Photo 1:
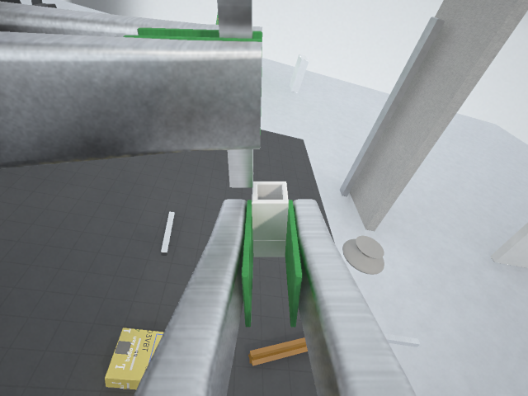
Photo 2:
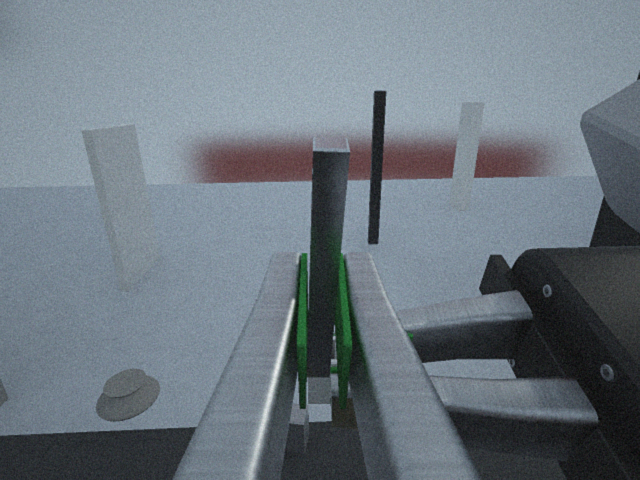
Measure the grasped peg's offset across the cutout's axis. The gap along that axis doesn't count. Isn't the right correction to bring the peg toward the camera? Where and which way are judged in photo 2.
No
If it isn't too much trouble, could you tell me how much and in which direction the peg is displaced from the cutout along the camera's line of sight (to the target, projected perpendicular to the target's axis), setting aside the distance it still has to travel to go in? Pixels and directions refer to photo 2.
9 mm toward the camera
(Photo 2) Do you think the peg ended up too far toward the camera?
Yes
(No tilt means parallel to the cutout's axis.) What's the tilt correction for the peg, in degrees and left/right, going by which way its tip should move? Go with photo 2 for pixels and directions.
1.6° right
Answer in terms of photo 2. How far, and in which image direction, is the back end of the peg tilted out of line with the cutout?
1.6° to the right
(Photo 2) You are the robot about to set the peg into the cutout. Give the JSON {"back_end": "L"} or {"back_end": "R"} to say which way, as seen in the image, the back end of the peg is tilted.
{"back_end": "R"}
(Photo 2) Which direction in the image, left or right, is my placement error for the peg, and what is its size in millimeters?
Left, 2 mm
